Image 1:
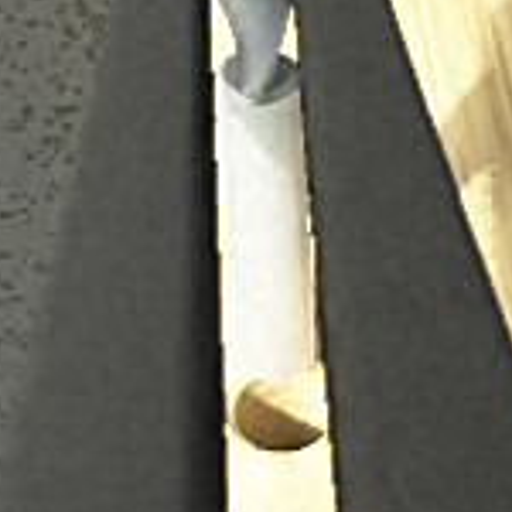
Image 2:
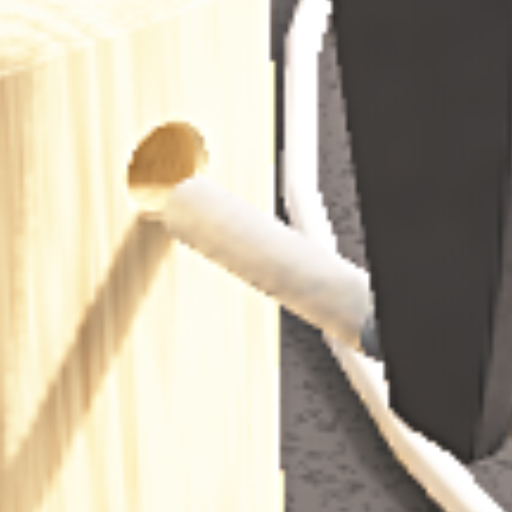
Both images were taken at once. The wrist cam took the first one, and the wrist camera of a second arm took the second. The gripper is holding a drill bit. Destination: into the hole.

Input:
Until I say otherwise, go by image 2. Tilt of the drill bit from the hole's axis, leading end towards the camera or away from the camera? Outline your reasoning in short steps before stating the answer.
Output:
If it were straight, the drill bit would be seen about 45° from end-on
It's seen about 44° from end-on
Its back end leans 45 - 44 = 1° towards the camera, so its leading end points away from the camera
Final answer: away
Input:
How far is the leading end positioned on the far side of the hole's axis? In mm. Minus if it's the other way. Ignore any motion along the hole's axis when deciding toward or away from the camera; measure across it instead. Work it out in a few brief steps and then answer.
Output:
Image 2: leading end at (186,206), hole at (166,170)
Image 1: leading end at (277,355), hole at (284,403)
Let g be the gap along the axis, d the offset away from image 2's camera, and s the offset downward in image 2
s ≈ 1.8 mm
In image 2 it looks 2.7 mm out along the axis: 0.7 g + 0.71 d = 2.7
In image 1 it looks 0.0 mm across the axis (right is positive): -0.74 d + 0.67 s = 0.0
Solving: g = 2.2 mm, d = 1.6 mm
Final answer: +1.6
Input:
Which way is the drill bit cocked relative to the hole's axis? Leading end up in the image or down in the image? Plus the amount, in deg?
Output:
up, 2 deg
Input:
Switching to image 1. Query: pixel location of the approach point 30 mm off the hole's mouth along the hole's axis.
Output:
(237,79)
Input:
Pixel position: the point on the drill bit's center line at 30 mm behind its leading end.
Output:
(253,19)
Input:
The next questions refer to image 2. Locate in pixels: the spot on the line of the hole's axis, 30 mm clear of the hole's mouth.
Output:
(422,302)
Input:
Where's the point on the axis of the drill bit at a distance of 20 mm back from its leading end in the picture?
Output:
(343,301)
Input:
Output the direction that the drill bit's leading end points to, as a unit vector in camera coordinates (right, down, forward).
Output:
[-0.58, -0.43, 0.69]
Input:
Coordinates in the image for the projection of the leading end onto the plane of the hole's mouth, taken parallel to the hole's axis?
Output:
(169,197)
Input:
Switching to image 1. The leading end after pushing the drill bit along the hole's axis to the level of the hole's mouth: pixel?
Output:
(280,375)
